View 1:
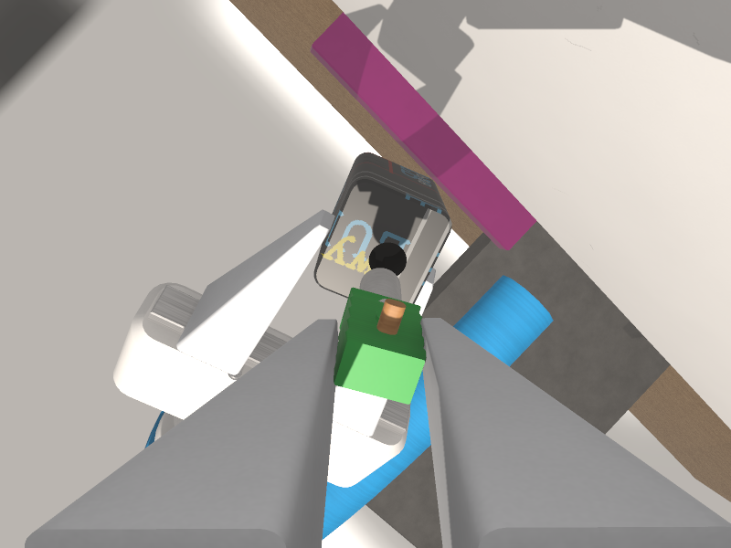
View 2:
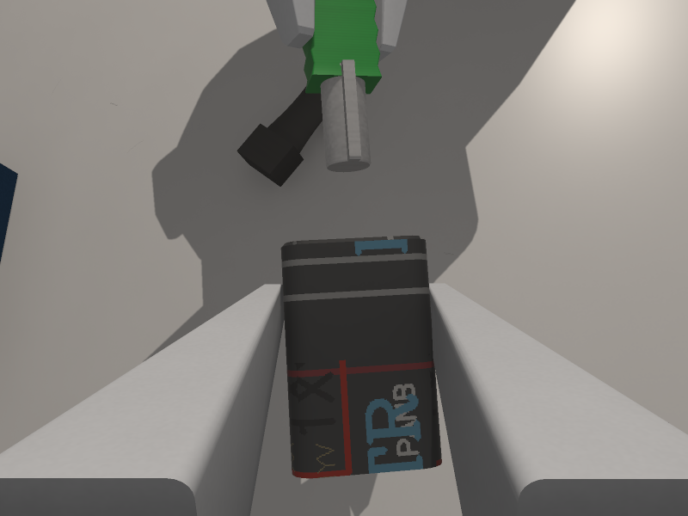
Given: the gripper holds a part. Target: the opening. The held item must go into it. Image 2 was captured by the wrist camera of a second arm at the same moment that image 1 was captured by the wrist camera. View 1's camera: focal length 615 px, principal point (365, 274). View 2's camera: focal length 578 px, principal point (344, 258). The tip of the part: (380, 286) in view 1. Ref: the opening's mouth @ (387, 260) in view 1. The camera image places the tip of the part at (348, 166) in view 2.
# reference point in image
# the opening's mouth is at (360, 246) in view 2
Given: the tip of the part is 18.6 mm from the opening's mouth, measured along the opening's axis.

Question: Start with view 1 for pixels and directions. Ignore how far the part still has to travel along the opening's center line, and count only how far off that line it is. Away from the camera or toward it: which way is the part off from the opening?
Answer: away
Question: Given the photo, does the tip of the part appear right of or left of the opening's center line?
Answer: Left
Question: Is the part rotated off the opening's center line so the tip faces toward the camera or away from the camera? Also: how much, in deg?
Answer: Away, 0.2°
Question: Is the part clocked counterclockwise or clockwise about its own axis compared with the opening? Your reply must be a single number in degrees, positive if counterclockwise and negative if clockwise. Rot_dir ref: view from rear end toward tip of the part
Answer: 7.5
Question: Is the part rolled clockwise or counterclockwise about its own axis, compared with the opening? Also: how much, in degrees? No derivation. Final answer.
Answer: Counterclockwise, 7.5°
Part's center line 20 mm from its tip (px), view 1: (379, 317)
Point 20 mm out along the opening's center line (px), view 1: (389, 285)
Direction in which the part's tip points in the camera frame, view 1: [0.03, -0.34, 0.94]
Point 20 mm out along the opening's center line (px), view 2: (354, 162)
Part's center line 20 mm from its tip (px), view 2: (342, 84)
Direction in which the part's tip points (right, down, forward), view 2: [0.07, 0.99, -0.10]
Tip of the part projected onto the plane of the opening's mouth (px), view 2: (353, 245)
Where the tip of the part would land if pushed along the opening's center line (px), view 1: (379, 262)
